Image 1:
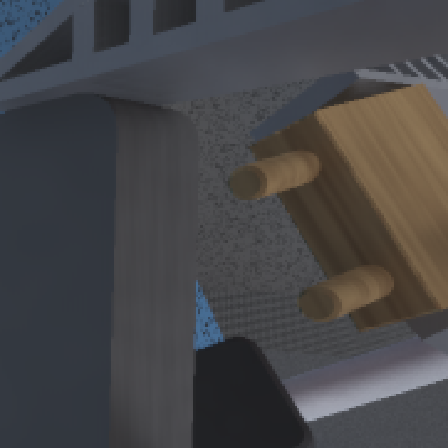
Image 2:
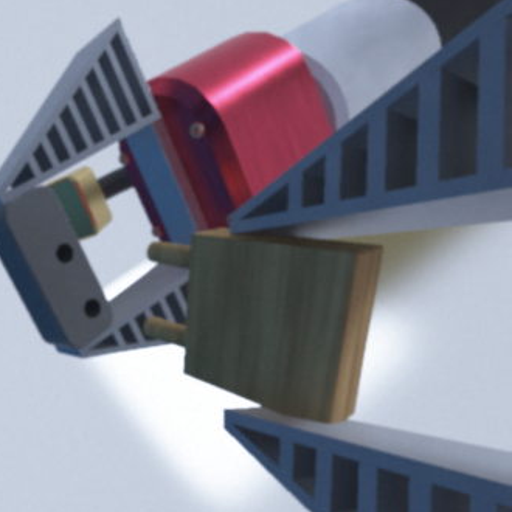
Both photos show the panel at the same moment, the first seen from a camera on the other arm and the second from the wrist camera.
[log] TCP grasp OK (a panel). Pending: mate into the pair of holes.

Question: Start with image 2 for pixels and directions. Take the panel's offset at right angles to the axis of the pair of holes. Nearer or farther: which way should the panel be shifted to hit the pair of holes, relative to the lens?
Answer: Nearer

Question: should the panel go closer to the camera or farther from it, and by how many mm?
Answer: closer to the camera, 1.8 mm

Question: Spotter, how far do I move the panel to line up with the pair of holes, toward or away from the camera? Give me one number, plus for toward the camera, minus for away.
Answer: +1.8 mm

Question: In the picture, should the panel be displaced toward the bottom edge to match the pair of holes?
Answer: No

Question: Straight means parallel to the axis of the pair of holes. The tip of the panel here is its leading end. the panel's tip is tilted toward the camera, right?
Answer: yes

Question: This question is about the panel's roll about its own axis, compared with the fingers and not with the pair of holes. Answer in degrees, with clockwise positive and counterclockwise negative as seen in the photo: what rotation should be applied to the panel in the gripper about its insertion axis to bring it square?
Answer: +14°

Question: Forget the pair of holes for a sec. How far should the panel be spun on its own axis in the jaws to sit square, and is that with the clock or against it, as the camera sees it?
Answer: 14 degrees with the clock

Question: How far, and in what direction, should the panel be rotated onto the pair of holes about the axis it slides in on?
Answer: 21 degrees counterclockwise

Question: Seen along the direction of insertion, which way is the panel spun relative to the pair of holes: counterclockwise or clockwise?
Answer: It's spun clockwise.

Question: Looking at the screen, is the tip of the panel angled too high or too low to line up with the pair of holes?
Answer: Too high

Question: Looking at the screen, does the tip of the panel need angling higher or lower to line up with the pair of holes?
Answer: Lower

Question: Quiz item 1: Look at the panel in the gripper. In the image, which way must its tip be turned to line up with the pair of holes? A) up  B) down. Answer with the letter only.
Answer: B
